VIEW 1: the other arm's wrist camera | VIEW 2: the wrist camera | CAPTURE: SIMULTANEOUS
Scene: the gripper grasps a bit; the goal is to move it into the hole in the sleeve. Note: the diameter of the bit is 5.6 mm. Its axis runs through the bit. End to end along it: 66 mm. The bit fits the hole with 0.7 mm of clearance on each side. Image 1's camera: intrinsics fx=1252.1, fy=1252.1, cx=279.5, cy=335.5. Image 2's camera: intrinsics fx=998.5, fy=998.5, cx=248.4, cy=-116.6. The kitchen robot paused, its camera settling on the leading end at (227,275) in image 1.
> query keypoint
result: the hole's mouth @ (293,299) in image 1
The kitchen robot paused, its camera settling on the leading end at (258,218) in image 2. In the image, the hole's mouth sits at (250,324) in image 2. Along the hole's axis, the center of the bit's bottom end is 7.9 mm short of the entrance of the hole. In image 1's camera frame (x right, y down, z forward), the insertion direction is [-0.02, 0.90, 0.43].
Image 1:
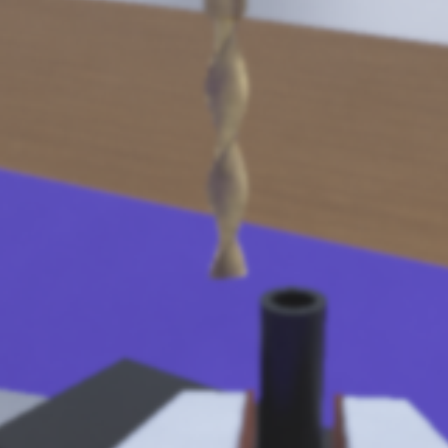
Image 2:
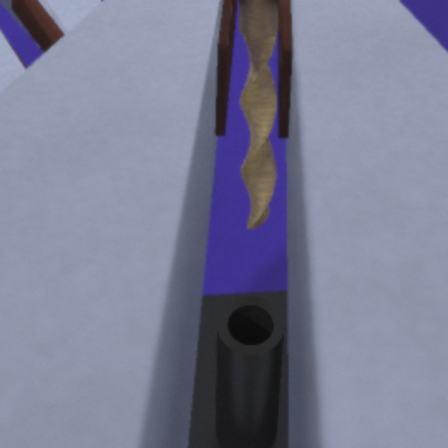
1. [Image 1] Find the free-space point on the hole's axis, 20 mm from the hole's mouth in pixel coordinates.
(296,171)

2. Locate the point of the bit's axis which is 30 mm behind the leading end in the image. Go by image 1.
(225,65)

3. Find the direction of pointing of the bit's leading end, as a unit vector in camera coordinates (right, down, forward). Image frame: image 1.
[-0.01, 0.88, 0.48]

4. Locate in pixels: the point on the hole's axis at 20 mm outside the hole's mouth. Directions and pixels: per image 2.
(254,232)

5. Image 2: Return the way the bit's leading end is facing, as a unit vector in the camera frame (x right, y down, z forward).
[0.00, 0.89, 0.45]

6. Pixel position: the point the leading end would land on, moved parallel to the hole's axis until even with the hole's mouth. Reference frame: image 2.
(256,252)

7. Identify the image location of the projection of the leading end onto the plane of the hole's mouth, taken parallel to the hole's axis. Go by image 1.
(227,326)

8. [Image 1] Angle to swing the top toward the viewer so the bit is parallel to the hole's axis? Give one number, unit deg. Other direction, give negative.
-3

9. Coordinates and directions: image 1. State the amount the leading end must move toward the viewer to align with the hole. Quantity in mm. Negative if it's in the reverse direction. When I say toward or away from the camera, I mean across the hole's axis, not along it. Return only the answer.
-9.9

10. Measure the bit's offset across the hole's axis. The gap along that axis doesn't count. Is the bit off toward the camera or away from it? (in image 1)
toward

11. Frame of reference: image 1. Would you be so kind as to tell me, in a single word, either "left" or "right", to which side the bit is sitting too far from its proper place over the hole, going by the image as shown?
left
